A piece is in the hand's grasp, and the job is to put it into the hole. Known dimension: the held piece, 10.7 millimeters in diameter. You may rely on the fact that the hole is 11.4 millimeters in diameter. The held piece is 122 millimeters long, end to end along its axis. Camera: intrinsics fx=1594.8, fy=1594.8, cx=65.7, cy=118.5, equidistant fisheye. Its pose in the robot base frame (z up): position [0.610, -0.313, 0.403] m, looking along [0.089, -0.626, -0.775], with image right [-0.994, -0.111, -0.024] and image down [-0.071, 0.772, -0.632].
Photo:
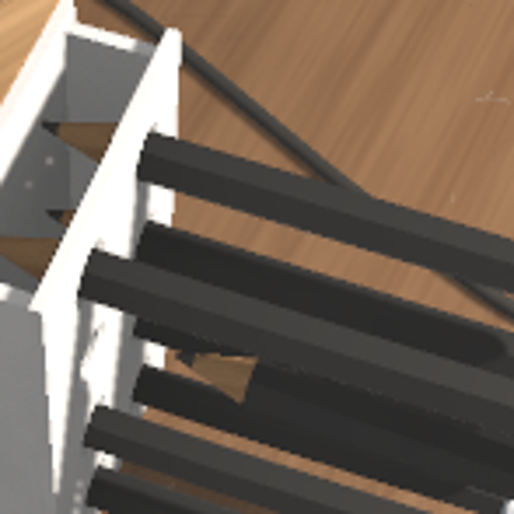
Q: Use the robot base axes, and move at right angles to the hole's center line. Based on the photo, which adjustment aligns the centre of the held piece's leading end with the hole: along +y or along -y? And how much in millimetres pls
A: +y, 0.2 mm

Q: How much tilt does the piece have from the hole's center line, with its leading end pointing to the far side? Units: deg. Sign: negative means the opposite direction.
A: 1

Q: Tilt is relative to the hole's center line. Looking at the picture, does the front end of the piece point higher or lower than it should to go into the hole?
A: higher

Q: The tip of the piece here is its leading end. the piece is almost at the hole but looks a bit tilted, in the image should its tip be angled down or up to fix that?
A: its tip should be angled down.

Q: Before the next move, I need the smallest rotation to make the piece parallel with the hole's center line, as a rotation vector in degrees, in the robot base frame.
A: [0, 0, 2]

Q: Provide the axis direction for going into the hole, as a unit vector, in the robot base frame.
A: [0.96, -0.27, 0.00]

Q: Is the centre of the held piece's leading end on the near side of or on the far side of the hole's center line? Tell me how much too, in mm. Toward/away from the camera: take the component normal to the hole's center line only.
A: Can't tell exactly from this view: somewhere between 20.0 mm to the near side and 5.0 mm to the near side. I'd look again from closer, or from another side.

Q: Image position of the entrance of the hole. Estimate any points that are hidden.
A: [92, 355]

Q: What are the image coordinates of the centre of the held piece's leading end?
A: [176, 355]

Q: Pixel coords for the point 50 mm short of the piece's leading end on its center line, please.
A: [430, 445]

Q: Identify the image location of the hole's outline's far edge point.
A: [97, 357]

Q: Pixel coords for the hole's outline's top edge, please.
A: [101, 328]

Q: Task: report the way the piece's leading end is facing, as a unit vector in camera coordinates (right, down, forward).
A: [-0.91, -0.31, 0.28]

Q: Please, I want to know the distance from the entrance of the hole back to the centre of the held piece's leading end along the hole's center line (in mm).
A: 16.9 mm

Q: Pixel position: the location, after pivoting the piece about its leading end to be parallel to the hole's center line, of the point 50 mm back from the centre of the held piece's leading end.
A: [433, 437]

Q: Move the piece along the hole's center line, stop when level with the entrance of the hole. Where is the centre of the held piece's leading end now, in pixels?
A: [92, 327]

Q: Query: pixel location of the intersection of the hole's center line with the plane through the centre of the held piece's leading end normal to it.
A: [174, 383]

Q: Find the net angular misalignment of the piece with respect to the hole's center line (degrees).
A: 2 degrees
